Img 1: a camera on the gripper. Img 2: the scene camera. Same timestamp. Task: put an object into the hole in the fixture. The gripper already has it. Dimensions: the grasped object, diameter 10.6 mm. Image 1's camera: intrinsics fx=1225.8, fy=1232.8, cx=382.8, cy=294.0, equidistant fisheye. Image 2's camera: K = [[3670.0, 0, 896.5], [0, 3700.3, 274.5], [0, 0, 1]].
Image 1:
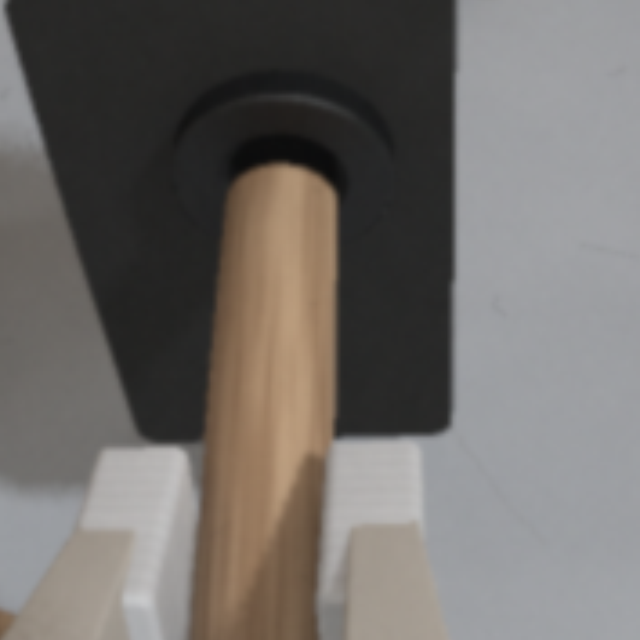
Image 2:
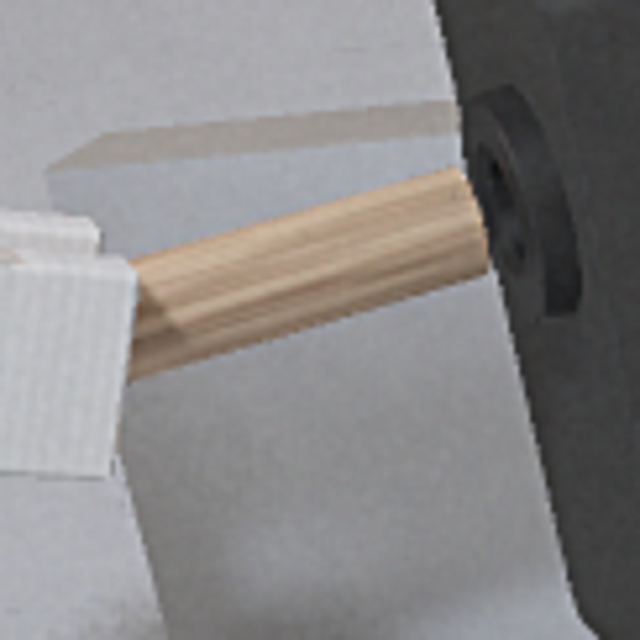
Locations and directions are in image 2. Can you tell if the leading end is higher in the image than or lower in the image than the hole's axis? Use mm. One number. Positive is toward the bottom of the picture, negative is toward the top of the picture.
0
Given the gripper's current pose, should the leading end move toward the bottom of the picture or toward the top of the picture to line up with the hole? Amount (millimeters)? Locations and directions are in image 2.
0 mm
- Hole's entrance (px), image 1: [282, 183]
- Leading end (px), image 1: [281, 205]
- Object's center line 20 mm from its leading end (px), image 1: [272, 372]
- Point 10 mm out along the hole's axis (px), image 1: [277, 259]
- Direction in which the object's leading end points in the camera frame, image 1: [-0.01, -0.76, 0.65]
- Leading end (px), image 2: [469, 220]
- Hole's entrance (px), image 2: [499, 211]
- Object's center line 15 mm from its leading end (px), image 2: [315, 266]
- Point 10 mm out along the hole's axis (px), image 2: [398, 241]
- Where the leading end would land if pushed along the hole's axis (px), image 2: [500, 211]
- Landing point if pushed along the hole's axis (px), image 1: [283, 183]
